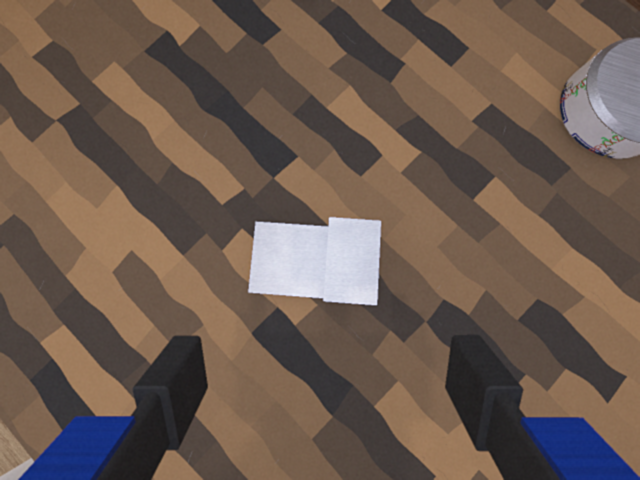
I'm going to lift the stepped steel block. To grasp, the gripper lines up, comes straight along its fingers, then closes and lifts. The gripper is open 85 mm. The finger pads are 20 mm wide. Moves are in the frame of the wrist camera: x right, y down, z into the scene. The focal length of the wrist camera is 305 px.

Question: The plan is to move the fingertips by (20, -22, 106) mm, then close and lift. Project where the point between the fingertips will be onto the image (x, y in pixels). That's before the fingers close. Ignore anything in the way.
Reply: (351, 269)

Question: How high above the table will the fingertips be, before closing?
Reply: 29 mm

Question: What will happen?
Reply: It's held firmly, and lifts cleanly.

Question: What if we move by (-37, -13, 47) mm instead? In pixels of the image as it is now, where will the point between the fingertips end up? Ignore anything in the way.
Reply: (251, 298)

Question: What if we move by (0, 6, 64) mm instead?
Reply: (323, 327)
